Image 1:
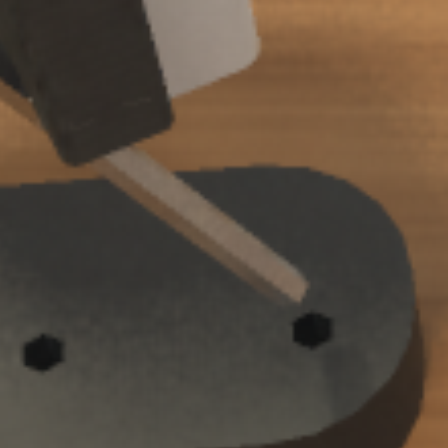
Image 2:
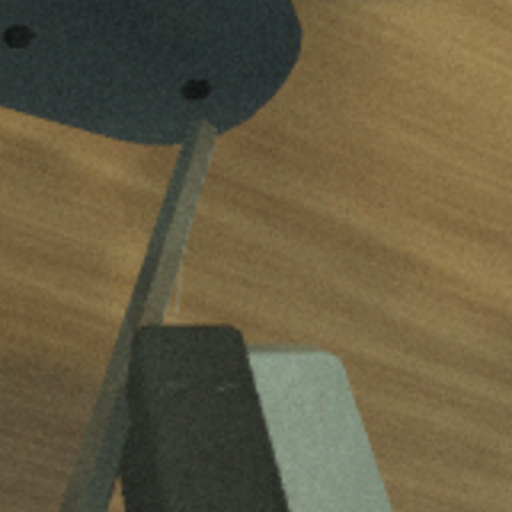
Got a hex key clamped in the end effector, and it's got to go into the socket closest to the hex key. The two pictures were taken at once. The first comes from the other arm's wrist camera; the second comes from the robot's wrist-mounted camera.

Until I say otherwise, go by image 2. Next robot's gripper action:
Swing the hex key's rear end 21 degrees right and 20 degrees away from the camera, pivoting on its tip. Roll it 23 degrees clockwise, as seen from its rear end. Move the hex key 1 mm right and 1 mm away from the camera. Then push it straight in.
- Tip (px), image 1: (293, 291)
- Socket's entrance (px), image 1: (312, 330)
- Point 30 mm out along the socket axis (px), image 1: (261, 96)
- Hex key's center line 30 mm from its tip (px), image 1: (30, 93)
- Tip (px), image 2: (202, 130)
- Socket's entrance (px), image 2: (196, 90)
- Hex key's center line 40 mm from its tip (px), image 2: (86, 502)
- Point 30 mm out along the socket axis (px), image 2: (285, 397)
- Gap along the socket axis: 5 mm
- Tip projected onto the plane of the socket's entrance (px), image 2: (190, 87)
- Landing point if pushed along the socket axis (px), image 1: (301, 328)

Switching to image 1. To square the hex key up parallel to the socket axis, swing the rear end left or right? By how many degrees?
Right, 28 degrees

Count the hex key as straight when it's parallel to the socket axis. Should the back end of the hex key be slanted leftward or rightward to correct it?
It should be slanted rightward.
